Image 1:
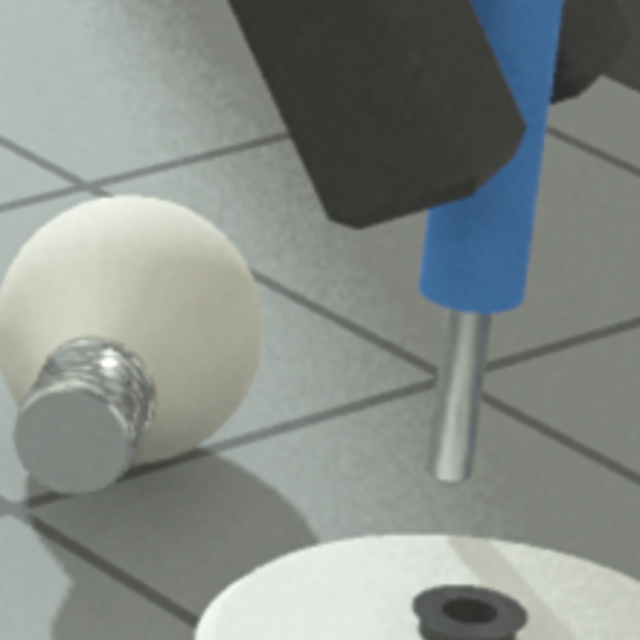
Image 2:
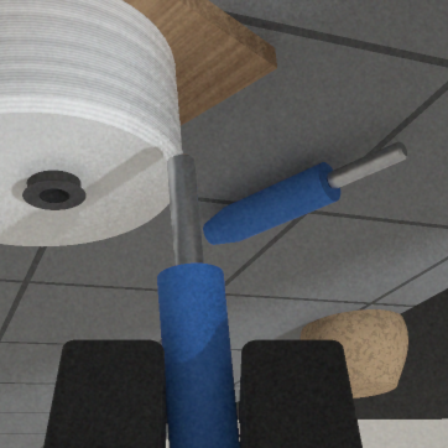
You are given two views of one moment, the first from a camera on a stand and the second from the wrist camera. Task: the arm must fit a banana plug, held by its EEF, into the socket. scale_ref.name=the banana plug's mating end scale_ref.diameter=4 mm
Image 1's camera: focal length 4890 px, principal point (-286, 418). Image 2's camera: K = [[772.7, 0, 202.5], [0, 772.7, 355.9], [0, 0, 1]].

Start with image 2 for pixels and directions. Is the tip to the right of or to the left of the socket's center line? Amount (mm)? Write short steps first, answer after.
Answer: Tip at (180, 158), socket at (54, 195)
Gap along the axis ≈ 1.4 mm
Pushed straight in, it lands at (179, 149)
Its miss has a component of 127.4 px to the right
Scale that way ≈ 6.72 px/mm
Offset = 127.4 / 6.72 = 19.0 mm
Answer: 19.0 mm right
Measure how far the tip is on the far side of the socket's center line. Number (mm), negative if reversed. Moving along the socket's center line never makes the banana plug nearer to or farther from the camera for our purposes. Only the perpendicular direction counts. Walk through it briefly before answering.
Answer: Image 2: tip at (180, 158), socket at (54, 195)
Image 1: tip at (448, 477), socket at (469, 611)
Let g be the gap along the axis, d the offset away from image 2's camera, and s the offset to the right in image 2
s ≈ 19.0 mm
In image 2 it looks -5.3 mm out along the axis: 0.89 g + 0.46 d - 0.04 s = -5.3
In image 1 it looks -3.3 mm across the axis (right is positive): 0.9 d + 0.43 s = -3.3
Solving: g = 1.5 mm, d = -12.7 mm
Answer: -12.7
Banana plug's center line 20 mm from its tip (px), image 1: (474, 270)
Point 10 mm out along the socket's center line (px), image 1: (483, 505)
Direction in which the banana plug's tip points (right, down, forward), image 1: [-0.05, 0.90, 0.43]
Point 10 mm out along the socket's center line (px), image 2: (56, 254)
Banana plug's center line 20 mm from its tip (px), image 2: (191, 289)
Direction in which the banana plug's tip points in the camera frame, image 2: [-0.08, -0.96, 0.26]
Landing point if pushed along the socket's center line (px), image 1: (446, 491)
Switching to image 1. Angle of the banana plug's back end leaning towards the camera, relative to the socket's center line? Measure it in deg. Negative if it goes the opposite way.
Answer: 0
